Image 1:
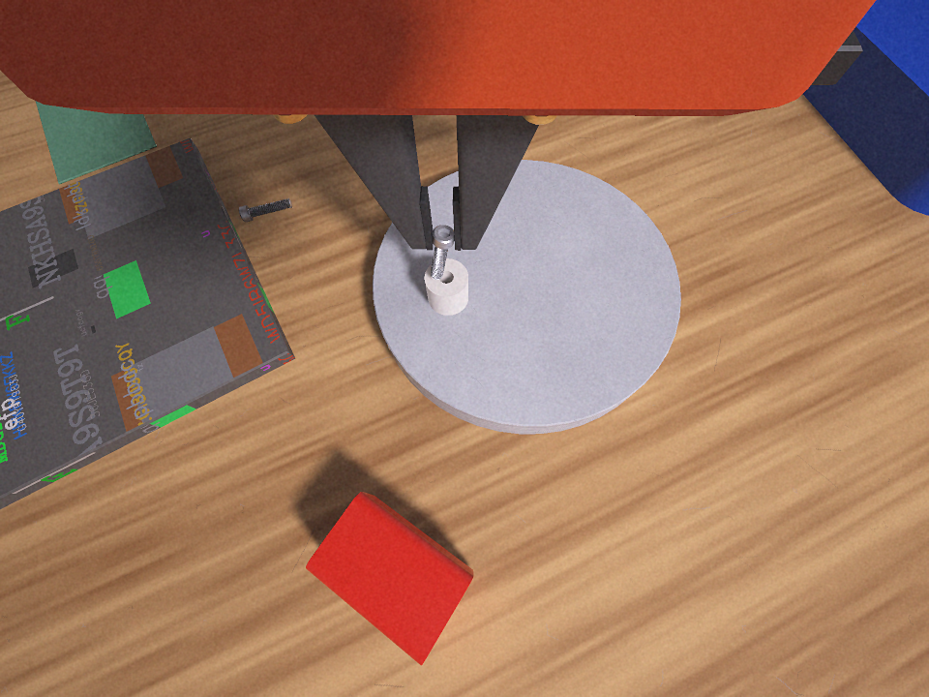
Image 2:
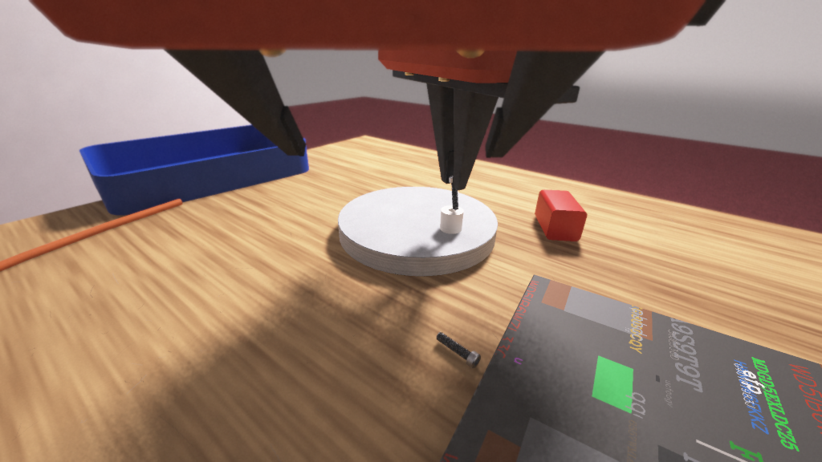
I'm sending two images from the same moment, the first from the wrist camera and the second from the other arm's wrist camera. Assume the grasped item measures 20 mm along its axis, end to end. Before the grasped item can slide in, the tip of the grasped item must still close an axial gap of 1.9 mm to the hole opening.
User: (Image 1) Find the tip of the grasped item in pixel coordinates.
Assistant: [436, 274]
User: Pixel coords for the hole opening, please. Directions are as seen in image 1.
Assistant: [446, 277]
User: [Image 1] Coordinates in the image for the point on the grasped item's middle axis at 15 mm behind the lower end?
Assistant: [442, 244]
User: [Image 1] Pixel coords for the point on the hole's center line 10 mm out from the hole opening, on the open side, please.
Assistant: [444, 259]
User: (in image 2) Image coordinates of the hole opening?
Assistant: [452, 210]
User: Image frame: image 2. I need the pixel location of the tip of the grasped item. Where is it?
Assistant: [455, 209]
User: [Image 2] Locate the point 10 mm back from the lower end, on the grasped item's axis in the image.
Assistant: [454, 193]
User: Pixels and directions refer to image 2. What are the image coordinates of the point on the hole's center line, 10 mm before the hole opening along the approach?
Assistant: [453, 195]
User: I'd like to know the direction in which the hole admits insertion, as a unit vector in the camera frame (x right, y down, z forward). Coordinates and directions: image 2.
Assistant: [-0.02, 0.88, 0.48]
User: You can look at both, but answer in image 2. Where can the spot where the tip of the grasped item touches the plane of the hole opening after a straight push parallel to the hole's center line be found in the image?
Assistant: [455, 211]
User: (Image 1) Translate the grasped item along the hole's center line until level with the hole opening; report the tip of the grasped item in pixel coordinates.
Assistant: [437, 277]
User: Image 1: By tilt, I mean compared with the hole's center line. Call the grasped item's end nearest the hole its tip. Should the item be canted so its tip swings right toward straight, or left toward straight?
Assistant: Right
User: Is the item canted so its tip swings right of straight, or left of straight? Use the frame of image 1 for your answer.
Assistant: Left
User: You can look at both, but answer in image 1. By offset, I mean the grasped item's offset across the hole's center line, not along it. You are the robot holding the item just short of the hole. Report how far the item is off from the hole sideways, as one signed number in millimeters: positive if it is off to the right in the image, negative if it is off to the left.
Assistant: -3.0 mm
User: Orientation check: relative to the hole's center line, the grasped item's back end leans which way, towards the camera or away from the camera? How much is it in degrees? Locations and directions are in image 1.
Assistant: away, 1°
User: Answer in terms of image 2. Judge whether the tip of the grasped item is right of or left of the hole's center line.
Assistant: right
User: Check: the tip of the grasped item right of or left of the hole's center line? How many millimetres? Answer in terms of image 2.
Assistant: right, 1.9 mm
